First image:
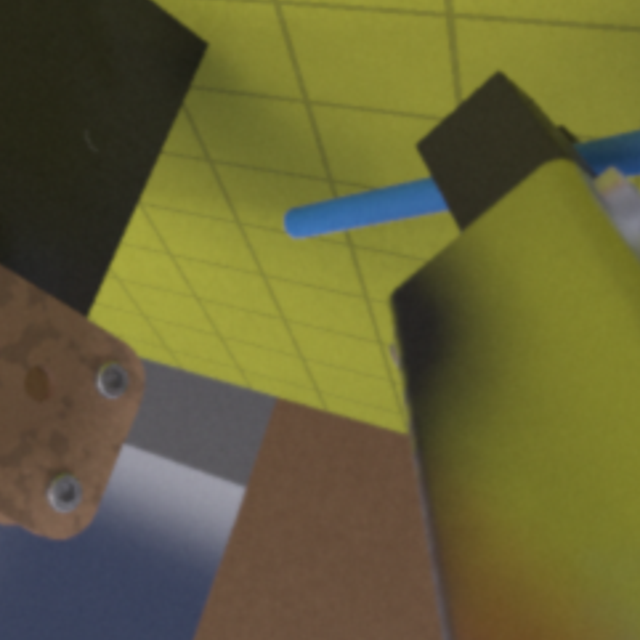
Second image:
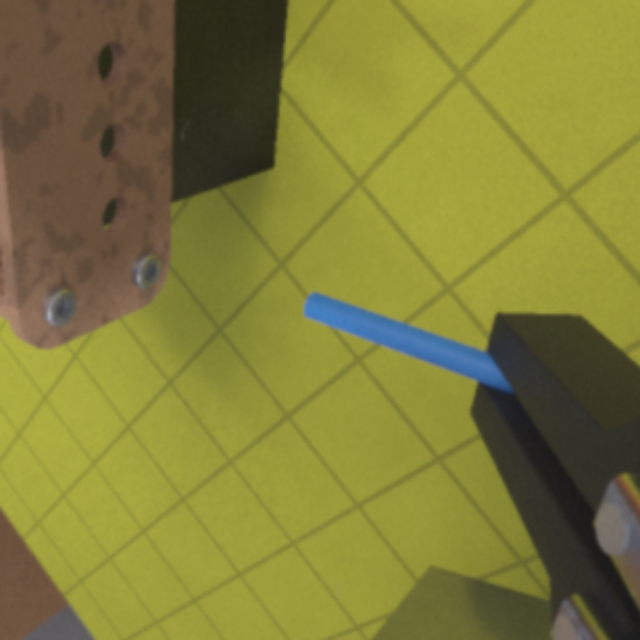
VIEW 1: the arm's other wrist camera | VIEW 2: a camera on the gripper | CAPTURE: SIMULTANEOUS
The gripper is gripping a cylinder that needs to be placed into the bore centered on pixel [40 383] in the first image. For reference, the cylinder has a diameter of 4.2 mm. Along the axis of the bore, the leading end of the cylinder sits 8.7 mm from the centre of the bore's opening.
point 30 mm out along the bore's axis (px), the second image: [330, 285]
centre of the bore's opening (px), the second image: [115, 215]
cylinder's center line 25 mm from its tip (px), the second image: [460, 358]
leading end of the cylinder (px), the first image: [295, 222]
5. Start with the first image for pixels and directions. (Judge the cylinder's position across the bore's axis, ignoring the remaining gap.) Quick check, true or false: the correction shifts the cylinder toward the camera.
True
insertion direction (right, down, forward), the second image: [-0.77, -0.35, 0.53]
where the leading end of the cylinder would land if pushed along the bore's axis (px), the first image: [256, 231]
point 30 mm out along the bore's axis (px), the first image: [175, 381]
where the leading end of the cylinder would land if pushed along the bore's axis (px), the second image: [266, 289]
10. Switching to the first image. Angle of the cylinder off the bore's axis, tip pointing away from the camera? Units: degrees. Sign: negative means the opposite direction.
-1
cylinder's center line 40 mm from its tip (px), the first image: [557, 169]
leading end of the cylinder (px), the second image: [311, 304]
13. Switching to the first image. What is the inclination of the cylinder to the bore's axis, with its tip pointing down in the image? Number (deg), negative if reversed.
0
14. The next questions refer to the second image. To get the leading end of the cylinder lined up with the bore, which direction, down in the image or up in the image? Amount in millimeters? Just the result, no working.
up, 3.0 mm
